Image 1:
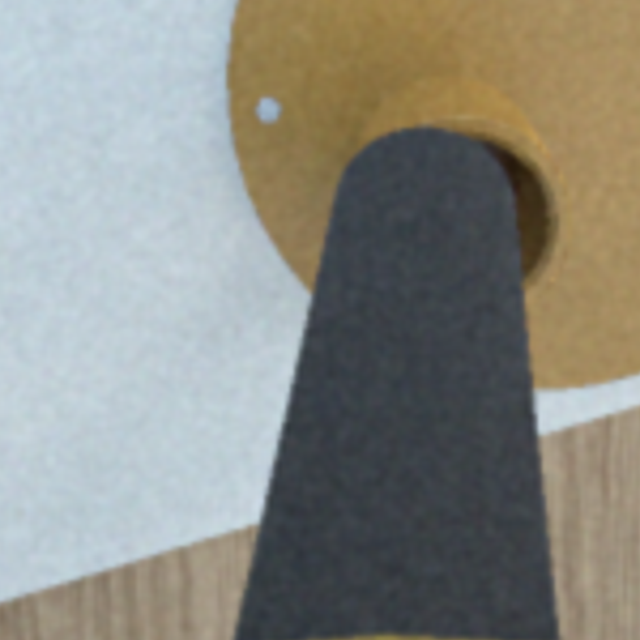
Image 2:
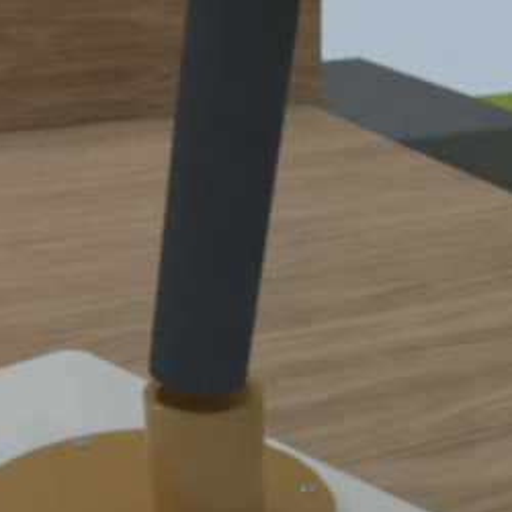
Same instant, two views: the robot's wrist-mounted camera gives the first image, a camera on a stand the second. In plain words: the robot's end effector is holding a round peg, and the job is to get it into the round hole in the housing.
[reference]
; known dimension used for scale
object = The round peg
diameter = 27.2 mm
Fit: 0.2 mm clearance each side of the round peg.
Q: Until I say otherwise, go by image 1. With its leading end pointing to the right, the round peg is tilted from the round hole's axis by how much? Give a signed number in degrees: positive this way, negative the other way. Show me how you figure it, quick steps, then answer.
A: Leading end at [423, 212]
50 mm back along its center line: [414, 372]
If it were straight, that would be at [438, 315]
The difference has a component of 24.2 px to the left
At about 8.67 px/mm, that's 24.2 / 8.67 = 2.8 mm
Its back end leans asin(2.8 / 50) = 3° that way, so its leading end points to the right
So: 3

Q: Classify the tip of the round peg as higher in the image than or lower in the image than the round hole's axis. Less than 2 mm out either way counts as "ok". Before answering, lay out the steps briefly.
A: Leading end at [423, 212], round hole at [462, 225]
Gap along the axis ≈ 7.8 mm
Pushed straight in, it lands at [422, 201]
Its miss has a component of 24.7 px toward the top of the picture
Scale that way ≈ 6.25 px/mm
Offset = 24.7 / 6.25 = 4.0 mm
So: Higher

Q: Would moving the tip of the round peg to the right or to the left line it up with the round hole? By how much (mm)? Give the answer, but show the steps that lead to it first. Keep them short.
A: Leading end at [423, 212], round hole at [462, 225]
Gap along the axis ≈ 7.8 mm
Pushed straight in, it lands at [422, 201]
Its miss has a component of 40.5 px to the left
Scale that way ≈ 6.42 px/mm
Offset = 40.5 / 6.42 = 6.3 mm
So: Right, 6.3 mm

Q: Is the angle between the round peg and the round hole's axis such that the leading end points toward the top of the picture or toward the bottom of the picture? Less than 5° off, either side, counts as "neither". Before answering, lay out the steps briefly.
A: Leading end at [423, 212]
50 mm back along its center line: [414, 372]
If it were straight, that would be at [438, 315]
The difference has a component of 59.0 px toward the bottom of the picture
At about 8.23 px/mm, that's 59.0 / 8.23 = 7.2 mm
Its back end leans asin(7.2 / 50) = 8° that way, so its leading end points toward the top of the picture
So: Up
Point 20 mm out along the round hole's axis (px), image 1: [471, 259]
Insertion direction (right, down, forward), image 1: [-0.01, -0.25, 0.97]
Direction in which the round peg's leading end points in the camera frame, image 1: [0.05, -0.39, 0.92]
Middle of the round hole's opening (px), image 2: [203, 389]
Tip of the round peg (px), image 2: [197, 373]
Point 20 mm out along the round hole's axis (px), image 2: [200, 322]
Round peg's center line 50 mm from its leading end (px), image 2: [219, 196]
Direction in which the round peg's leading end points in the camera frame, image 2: [-0.16, 0.88, 0.45]
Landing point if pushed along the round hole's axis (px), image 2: [198, 399]

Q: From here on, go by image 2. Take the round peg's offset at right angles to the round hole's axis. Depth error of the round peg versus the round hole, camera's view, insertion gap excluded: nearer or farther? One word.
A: nearer

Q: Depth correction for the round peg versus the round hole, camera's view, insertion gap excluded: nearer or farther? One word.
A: farther
